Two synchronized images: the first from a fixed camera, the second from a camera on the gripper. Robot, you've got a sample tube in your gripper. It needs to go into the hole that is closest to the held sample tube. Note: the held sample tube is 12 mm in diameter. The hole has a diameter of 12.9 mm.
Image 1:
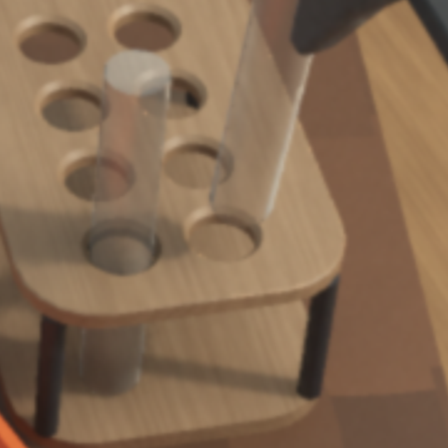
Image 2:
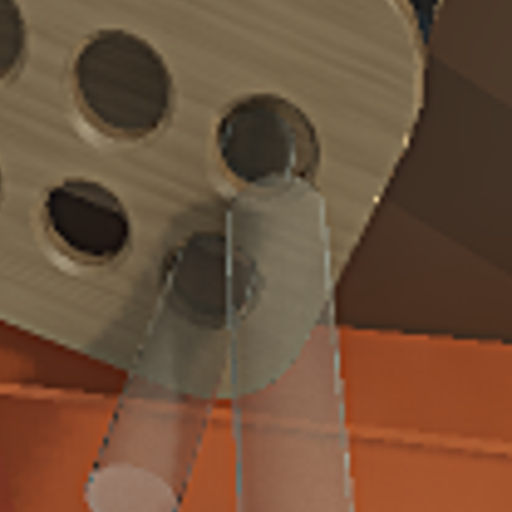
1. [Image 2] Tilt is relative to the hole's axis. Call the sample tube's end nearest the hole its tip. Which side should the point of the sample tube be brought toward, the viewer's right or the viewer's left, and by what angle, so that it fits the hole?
The viewer's right, 16°
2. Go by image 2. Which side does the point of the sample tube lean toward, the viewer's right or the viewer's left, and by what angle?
The viewer's left, 16°
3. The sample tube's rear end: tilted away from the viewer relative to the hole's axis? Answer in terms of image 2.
Yes
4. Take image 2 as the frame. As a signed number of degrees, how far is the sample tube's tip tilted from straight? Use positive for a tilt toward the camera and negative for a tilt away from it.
+4°
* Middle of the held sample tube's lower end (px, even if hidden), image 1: (240, 201)
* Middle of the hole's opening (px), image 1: (222, 233)
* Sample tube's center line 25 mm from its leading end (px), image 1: (256, 134)
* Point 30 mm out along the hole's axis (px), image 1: (236, 119)
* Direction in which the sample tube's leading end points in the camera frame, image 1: [-0.03, 0.50, 0.86]
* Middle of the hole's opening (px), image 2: (260, 155)
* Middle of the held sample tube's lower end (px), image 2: (274, 214)
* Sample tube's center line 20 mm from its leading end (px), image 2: (282, 336)
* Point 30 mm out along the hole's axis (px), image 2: (208, 299)
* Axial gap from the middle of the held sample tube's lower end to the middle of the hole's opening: 1.23 cm
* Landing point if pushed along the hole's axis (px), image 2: (292, 158)
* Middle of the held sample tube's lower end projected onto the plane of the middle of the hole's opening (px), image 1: (234, 247)
